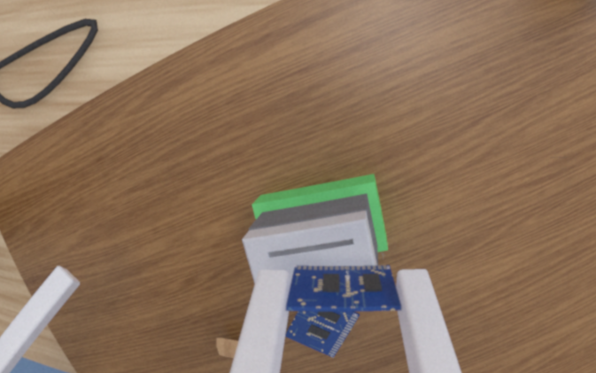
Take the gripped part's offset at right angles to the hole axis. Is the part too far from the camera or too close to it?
Too close to the camera, by 3.4 mm.
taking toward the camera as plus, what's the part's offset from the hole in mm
+3.4 mm
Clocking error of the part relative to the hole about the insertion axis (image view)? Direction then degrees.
CW 12 deg
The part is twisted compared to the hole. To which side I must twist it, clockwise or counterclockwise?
Counterclockwise
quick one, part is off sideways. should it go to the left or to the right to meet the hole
to the left
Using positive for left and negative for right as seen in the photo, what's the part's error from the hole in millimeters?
-14.2 mm
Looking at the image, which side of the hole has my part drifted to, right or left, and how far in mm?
Right, 14.2 mm
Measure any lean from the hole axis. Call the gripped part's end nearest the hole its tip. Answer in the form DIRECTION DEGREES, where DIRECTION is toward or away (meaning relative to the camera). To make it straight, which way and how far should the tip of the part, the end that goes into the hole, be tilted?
toward 2
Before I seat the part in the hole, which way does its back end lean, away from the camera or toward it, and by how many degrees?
Toward the camera, by 2 degrees.
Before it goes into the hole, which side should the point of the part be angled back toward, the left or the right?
It should be angled back toward the right.
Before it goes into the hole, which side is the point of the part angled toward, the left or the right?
It's angled toward the left.
